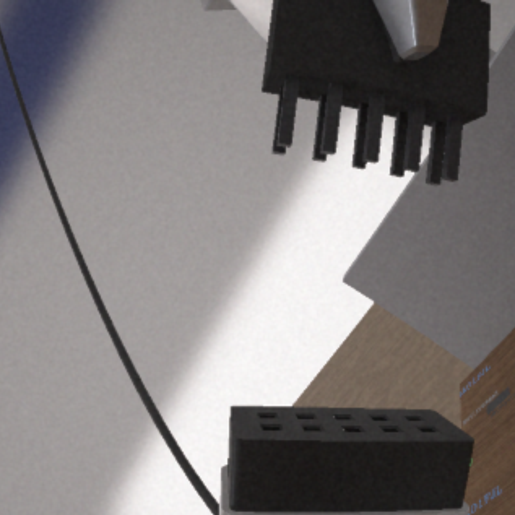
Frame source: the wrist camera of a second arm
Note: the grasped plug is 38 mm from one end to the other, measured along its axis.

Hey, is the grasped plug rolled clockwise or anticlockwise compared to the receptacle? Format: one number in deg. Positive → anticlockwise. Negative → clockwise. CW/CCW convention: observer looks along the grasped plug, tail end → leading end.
+0.8
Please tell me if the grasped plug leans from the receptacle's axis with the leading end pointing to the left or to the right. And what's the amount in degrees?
5.7° left
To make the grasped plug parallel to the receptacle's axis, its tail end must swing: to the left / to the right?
Left
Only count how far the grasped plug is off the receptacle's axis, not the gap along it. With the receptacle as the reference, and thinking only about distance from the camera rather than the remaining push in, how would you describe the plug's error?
Closer to the camera than the target
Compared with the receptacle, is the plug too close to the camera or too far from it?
Too close
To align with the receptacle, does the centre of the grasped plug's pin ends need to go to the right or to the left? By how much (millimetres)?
0 mm
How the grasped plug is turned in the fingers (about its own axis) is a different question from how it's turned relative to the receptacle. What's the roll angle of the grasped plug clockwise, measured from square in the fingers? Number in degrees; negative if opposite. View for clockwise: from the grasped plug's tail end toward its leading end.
+15.6
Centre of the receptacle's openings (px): (348, 422)
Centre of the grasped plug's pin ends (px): (364, 164)
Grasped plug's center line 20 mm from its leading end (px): (374, 68)
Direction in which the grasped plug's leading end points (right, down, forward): [-0.13, 0.96, 0.23]
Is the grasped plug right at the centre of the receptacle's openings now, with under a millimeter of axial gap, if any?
No
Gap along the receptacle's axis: 51 mm
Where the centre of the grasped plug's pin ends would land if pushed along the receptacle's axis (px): (349, 426)
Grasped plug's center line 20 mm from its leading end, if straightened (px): (364, 67)
